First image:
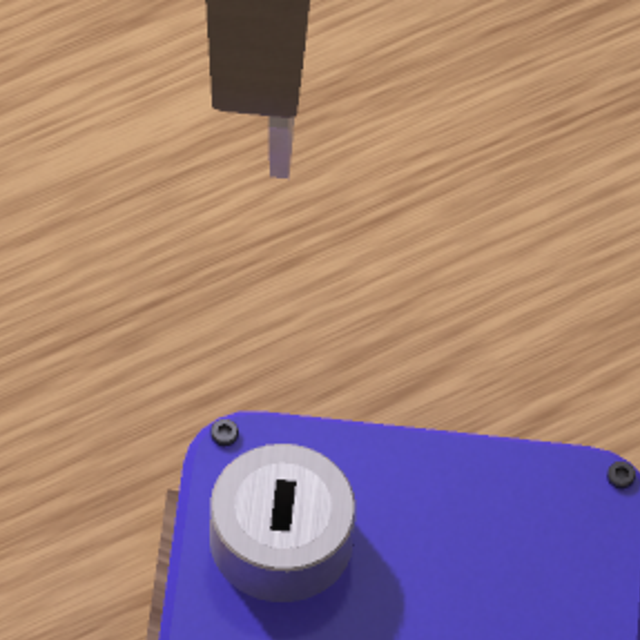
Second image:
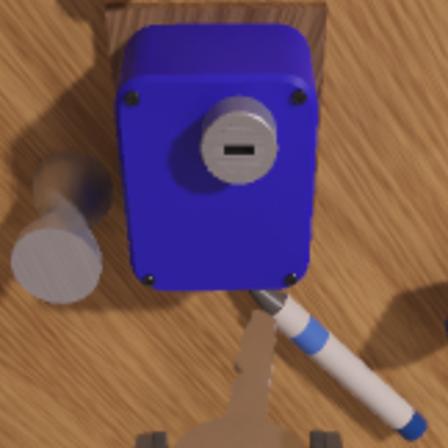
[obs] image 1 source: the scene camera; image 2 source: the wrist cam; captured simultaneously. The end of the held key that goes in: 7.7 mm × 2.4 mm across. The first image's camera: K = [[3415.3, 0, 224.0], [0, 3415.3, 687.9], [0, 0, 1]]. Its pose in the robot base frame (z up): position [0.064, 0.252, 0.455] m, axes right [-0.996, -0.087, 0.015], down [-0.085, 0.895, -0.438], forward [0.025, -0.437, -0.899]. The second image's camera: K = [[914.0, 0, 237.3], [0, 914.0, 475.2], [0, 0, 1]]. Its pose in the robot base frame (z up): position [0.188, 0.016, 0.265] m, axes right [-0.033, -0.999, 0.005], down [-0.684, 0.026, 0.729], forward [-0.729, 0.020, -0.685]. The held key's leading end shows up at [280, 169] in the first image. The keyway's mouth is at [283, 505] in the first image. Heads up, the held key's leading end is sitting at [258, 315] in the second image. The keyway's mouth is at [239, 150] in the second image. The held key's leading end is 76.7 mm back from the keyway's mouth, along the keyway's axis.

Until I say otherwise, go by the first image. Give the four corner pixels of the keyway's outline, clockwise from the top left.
[276, 479], [296, 481], [290, 532], [269, 530]

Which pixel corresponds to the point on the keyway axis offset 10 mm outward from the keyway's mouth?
[285, 470]

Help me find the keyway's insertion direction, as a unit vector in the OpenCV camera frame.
[-0.01, 0.44, 0.90]

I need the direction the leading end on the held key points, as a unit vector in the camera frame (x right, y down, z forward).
[0.00, 0.35, 0.94]

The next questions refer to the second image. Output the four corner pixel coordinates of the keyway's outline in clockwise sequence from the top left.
[223, 144], [254, 144], [254, 155], [223, 155]

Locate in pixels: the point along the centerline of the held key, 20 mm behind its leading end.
[250, 377]

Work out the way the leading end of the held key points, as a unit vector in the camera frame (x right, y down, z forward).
[0.09, -0.72, 0.69]

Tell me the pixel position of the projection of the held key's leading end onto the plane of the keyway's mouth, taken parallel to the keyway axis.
[252, 138]

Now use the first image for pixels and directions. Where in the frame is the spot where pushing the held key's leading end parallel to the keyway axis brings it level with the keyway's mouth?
[264, 481]

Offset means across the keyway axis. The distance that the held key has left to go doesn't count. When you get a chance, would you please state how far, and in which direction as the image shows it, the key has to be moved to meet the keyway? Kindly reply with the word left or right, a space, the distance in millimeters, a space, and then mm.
right 2.9 mm

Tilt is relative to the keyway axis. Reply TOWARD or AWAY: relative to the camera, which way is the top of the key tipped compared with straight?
TOWARD

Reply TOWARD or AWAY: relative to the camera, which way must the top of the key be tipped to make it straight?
AWAY

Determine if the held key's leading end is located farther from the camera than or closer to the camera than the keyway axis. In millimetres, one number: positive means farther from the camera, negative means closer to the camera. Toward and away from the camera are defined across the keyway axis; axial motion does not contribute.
+3.7

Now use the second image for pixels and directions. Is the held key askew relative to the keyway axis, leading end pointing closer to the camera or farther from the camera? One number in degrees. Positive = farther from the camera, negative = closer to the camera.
+1
